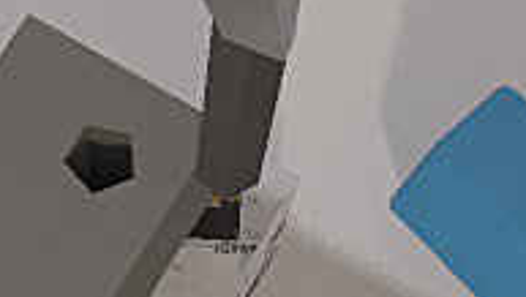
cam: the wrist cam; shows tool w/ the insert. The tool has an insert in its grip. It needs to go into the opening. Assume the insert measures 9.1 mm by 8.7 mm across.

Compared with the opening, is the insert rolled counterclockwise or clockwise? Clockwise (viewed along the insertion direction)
counterclockwise
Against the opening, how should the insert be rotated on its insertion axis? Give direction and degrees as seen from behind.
Clockwise 6°
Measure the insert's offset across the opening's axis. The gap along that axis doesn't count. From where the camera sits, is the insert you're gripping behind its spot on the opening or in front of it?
In front
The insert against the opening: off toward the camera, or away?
toward the camera
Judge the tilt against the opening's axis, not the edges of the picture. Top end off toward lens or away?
away
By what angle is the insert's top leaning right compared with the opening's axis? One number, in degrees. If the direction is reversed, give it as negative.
0
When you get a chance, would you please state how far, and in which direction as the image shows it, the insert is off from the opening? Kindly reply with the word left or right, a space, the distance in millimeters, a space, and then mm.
right 18.1 mm
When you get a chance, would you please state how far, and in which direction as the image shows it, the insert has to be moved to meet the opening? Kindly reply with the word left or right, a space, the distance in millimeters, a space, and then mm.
left 18.1 mm
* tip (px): [227, 170]
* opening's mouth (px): [101, 158]
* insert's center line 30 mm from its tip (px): [245, 65]
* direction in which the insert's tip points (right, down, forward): [-0.04, 0.25, 0.97]
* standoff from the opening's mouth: 2.1 mm
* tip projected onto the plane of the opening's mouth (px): [226, 176]
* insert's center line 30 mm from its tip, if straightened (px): [244, 75]
